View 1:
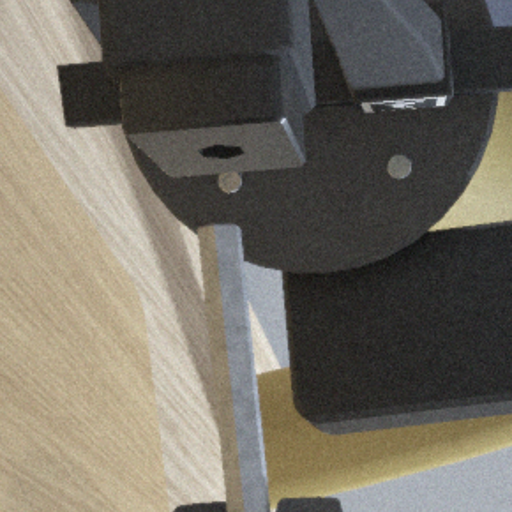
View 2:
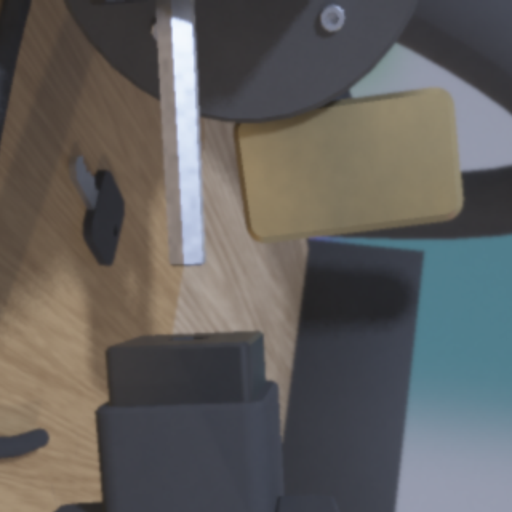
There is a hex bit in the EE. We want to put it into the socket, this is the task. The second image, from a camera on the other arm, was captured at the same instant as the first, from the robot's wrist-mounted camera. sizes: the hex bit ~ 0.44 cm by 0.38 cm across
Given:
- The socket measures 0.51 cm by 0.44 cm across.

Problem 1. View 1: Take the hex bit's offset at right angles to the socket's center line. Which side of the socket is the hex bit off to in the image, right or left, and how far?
Left, 0.8 mm

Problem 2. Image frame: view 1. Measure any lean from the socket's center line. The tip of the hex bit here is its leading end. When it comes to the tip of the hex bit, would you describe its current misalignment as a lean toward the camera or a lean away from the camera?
Toward

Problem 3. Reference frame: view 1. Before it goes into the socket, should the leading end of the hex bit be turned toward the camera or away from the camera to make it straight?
away

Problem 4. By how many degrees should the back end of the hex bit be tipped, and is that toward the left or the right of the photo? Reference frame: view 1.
2°, toward the left.

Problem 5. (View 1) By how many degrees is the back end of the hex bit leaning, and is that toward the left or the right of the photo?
2°, toward the right.

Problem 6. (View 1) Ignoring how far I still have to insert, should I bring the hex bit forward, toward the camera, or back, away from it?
I should bring it back.

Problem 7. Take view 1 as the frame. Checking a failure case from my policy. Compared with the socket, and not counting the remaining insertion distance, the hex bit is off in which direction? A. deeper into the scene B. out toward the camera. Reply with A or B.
B
